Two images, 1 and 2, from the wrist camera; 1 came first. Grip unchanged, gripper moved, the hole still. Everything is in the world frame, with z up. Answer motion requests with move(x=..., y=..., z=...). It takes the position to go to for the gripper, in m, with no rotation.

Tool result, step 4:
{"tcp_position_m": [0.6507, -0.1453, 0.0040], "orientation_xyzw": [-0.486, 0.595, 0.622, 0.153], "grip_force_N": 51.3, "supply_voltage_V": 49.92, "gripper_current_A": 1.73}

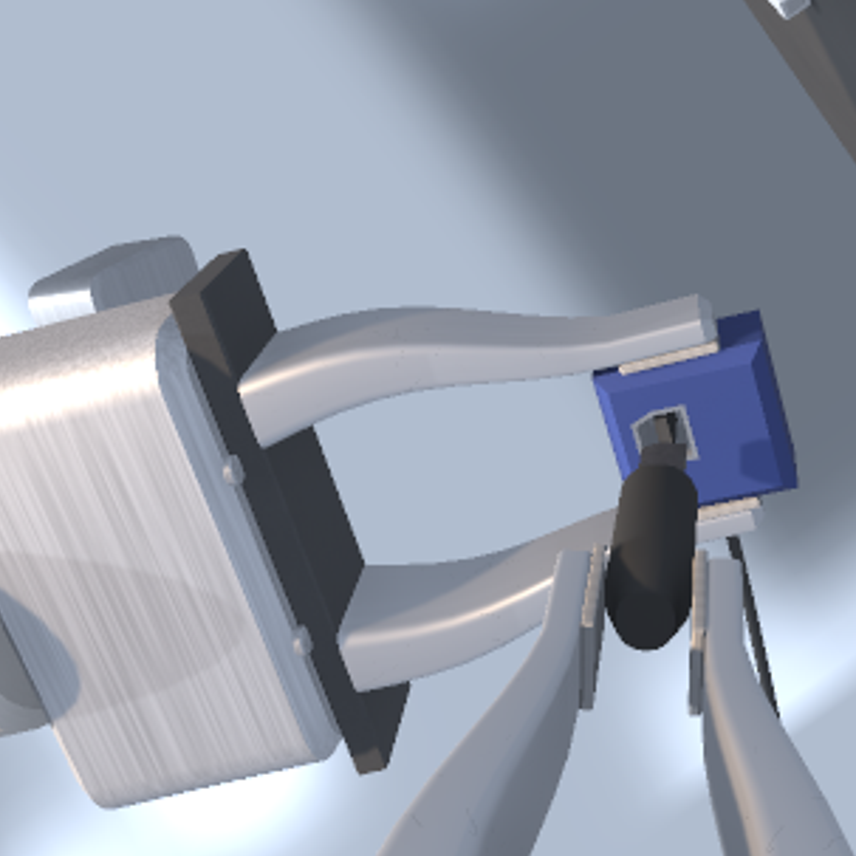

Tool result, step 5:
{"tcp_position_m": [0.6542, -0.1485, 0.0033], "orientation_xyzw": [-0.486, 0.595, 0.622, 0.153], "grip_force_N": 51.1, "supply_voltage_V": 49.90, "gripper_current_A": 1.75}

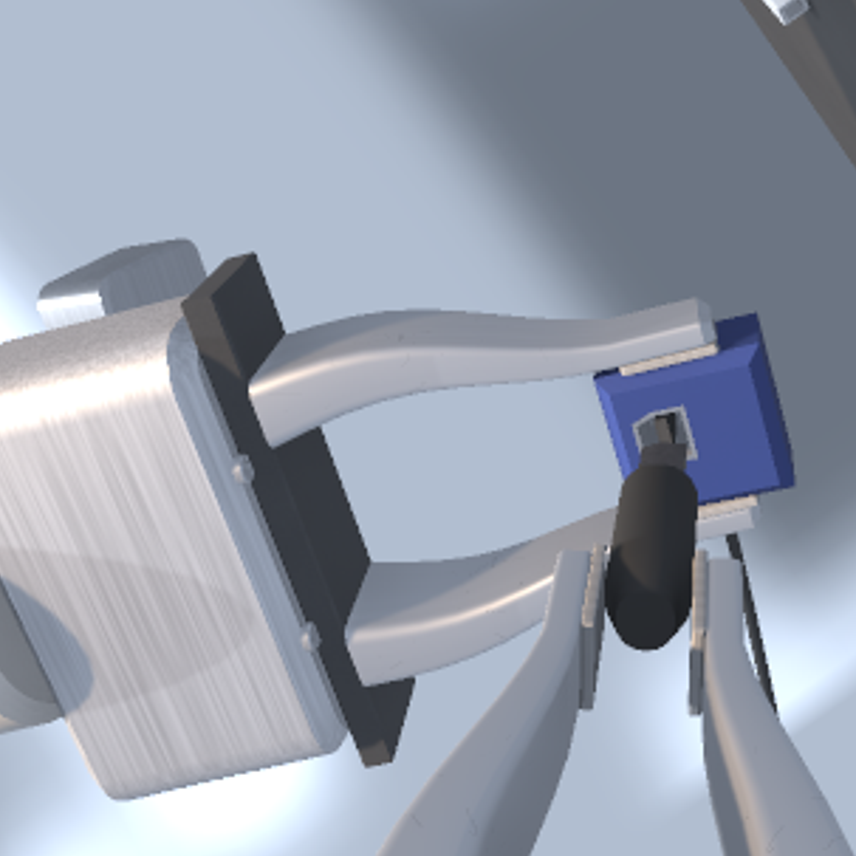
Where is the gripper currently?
[0.6542, -0.1485, 0.0033]
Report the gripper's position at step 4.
[0.6507, -0.1453, 0.0040]
